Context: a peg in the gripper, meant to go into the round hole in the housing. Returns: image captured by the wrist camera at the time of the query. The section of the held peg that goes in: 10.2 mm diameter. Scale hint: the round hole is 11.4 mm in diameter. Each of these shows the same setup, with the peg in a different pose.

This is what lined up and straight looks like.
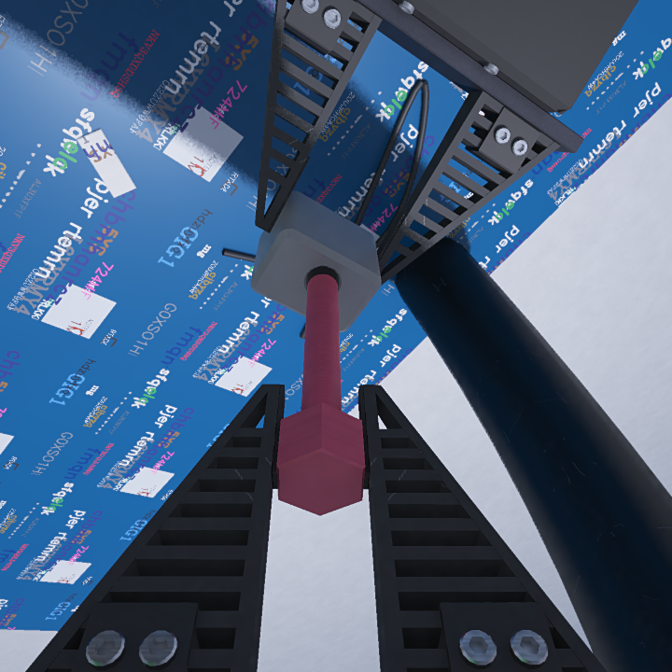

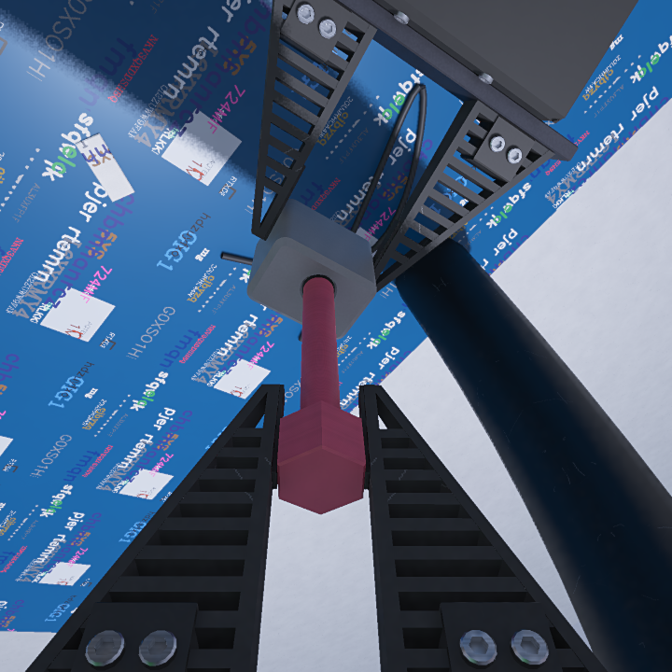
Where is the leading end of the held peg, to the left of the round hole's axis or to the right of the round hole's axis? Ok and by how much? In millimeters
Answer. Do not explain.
0.0 mm
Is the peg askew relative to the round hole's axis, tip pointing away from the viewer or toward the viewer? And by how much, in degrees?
1 deg away
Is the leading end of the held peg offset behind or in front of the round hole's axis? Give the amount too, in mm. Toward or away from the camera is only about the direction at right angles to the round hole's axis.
1.6 mm in front
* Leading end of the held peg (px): (318, 290)
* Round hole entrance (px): (318, 290)
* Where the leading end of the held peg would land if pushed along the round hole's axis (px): (318, 286)

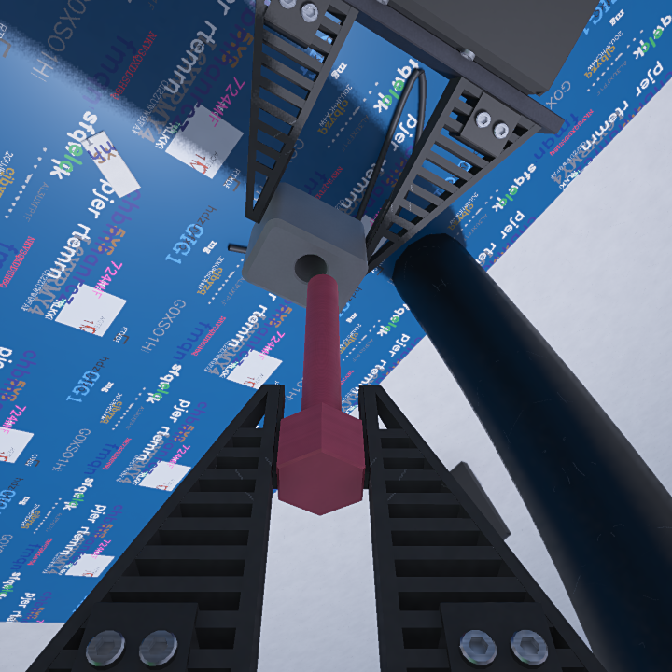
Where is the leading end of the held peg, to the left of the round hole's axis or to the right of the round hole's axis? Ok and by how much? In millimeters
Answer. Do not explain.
4.3 mm right
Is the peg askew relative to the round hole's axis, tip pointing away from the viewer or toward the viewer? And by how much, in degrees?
1 deg away
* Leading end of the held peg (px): (322, 287)
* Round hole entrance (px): (310, 269)
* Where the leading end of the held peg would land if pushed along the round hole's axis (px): (323, 270)

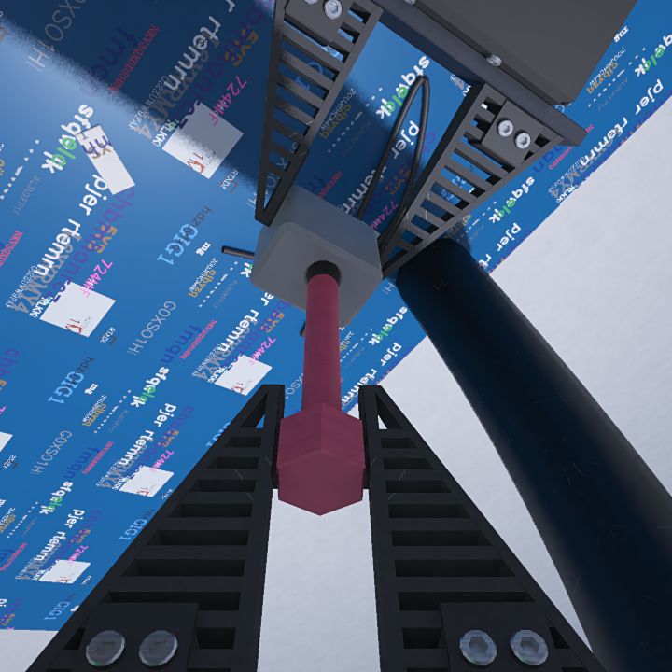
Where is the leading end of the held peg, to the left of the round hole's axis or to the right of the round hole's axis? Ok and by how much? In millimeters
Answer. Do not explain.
0.1 mm left
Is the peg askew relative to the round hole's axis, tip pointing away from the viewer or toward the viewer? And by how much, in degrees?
0 deg
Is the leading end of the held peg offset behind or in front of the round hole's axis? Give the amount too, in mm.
2.8 mm behind
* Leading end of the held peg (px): (322, 287)
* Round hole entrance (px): (323, 276)
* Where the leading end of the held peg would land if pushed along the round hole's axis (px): (322, 284)

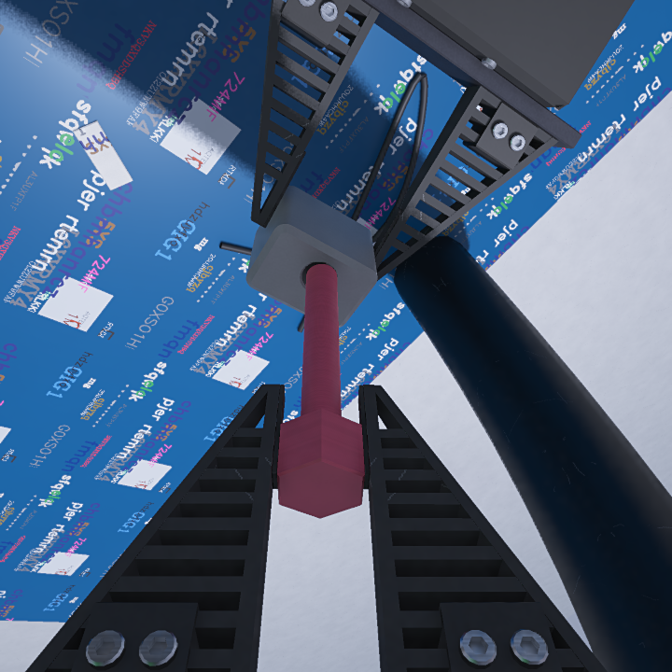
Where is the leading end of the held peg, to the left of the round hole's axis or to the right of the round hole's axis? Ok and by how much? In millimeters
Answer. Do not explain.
1.0 mm right
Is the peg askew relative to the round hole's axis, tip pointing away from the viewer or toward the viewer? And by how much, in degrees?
3 deg toward
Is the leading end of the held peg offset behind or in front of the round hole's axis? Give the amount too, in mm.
2.5 mm in front
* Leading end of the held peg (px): (321, 277)
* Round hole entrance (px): (318, 277)
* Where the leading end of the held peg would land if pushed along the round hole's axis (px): (321, 271)

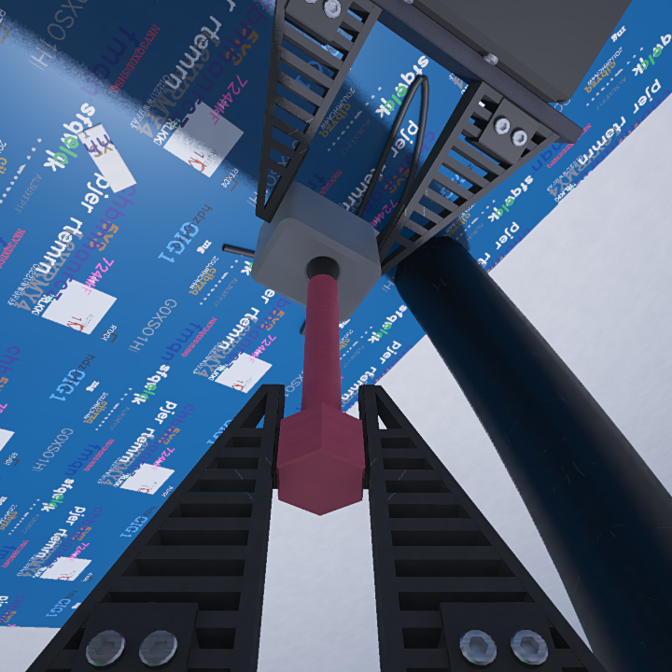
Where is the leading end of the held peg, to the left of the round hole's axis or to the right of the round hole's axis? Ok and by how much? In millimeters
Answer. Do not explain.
0.0 mm
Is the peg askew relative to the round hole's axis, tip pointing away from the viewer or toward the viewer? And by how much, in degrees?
0 deg
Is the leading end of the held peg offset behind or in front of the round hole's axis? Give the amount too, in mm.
2.6 mm behind
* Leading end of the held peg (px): (322, 287)
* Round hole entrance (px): (322, 272)
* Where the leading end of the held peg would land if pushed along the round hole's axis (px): (322, 278)

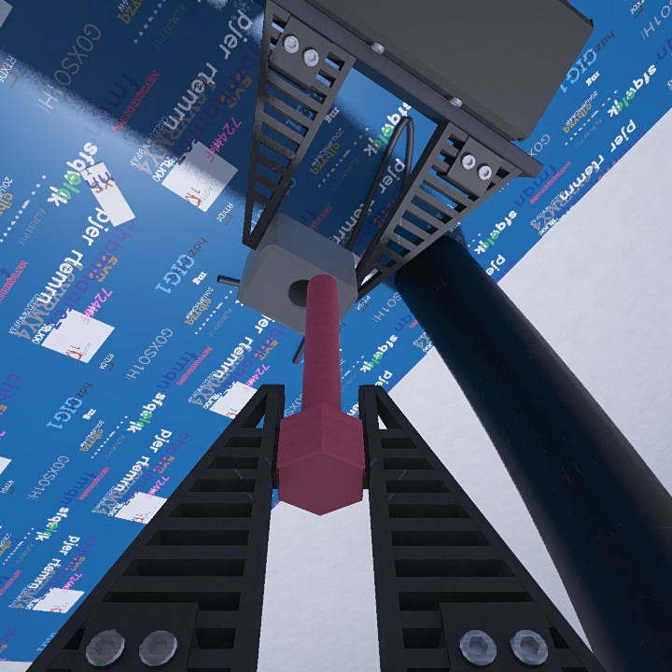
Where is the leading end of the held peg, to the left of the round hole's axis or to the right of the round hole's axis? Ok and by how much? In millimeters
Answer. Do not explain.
6.6 mm right
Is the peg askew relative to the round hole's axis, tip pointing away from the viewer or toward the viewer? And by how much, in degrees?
3 deg toward
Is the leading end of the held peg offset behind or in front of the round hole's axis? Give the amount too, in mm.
11.5 mm in front
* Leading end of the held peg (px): (322, 287)
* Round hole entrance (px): (303, 294)
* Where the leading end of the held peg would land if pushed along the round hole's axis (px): (322, 266)

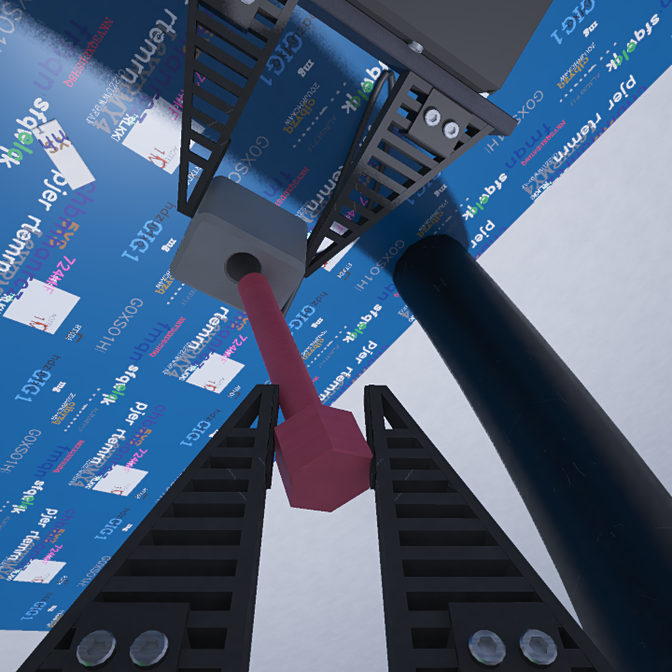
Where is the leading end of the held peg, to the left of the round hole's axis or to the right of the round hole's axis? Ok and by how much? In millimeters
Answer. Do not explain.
4.2 mm right
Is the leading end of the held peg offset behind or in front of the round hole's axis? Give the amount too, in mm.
4.0 mm behind
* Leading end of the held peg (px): (253, 286)
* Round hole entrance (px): (243, 268)
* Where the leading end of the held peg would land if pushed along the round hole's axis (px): (253, 282)
